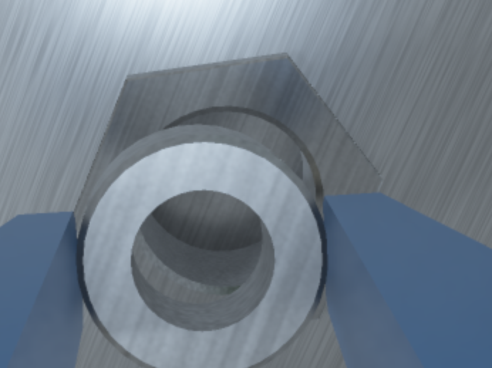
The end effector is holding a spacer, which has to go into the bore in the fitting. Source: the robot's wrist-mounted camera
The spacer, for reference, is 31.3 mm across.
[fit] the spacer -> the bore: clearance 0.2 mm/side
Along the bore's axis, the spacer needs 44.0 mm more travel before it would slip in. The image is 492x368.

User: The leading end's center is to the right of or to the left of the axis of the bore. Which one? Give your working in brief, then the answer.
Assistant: Leading end at [197, 239], bore at [225, 202]
Gap along the axis ≈ 44.0 mm
Pushed straight in, it lands at [193, 166]
Its miss has a component of 32.6 px left
Scale that way ≈ 5.77 px/mm
Offset = 32.6 / 5.77 = 5.6 mm
So: left

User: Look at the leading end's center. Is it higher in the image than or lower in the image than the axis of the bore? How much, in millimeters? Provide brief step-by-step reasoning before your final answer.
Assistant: Leading end at [197, 239], bore at [225, 202]
Gap along the axis ≈ 44.0 mm
Pushed straight in, it lands at [193, 166]
Its miss has a component of 36.0 px toward the top of the picture
Scale that way ≈ 5.59 px/mm
Offset = 36.0 / 5.59 = 6.4 mm
So: higher, 6.4 mm

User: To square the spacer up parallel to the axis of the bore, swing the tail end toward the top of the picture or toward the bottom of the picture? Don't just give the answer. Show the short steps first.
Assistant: Leading end at [197, 239]
10 mm back along its center line: [200, 254]
If it were straight, that would be at [198, 262]
The difference has a component of 7.9 px toward the top of the picture
At about 7.51 px/mm, that's 7.9 / 7.51 = 1.1 mm
Its tail end leans asin(1.1 / 10) = 6° that way, so its leading end points toward the bottom of the picture
So: down

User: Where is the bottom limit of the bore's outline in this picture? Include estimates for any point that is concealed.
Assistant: [224, 288]

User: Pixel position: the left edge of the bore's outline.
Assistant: [134, 202]

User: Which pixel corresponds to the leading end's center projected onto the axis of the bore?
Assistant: [237, 284]
